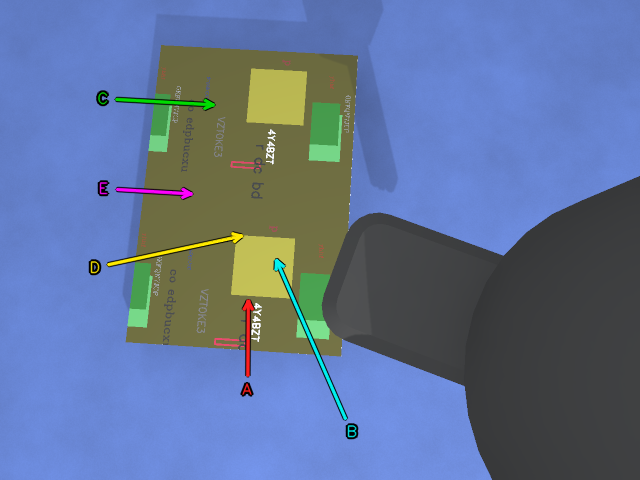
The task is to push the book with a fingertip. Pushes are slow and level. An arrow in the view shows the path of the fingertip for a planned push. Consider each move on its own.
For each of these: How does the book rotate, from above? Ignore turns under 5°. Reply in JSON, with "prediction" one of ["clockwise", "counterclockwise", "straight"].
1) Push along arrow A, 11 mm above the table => {"prediction": "straight"}
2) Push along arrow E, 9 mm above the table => {"prediction": "straight"}
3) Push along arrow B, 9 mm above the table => {"prediction": "straight"}
